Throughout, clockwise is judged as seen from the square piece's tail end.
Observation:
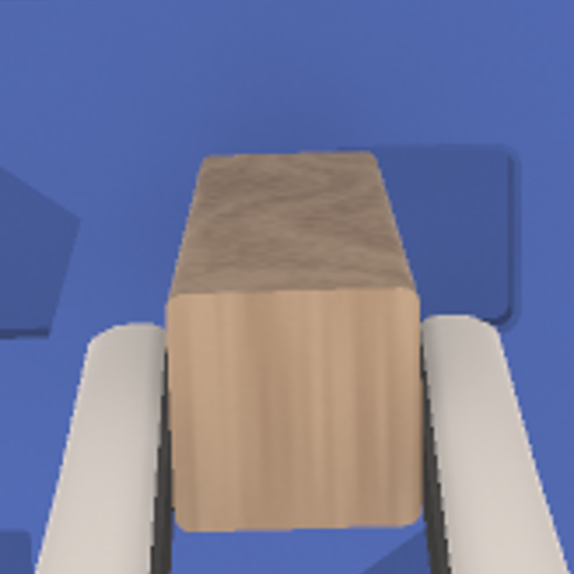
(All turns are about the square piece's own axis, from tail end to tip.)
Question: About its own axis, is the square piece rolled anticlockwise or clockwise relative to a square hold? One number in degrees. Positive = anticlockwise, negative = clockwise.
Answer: 0
